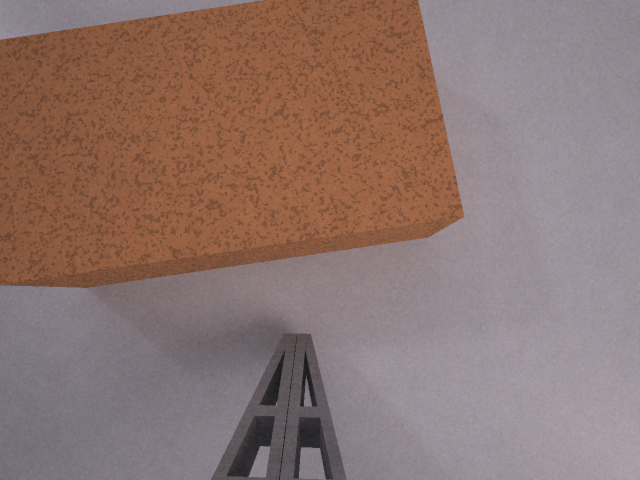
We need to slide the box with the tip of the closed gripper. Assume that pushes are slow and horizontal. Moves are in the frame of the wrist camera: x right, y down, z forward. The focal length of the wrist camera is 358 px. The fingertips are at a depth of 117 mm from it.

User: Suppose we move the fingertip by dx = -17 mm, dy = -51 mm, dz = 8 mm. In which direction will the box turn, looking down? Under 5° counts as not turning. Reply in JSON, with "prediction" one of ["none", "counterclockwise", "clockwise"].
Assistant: {"prediction": "none"}

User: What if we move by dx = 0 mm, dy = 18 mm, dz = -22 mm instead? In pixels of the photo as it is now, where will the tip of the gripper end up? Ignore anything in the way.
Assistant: [292, 439]

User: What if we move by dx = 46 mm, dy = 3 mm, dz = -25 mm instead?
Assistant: [469, 386]
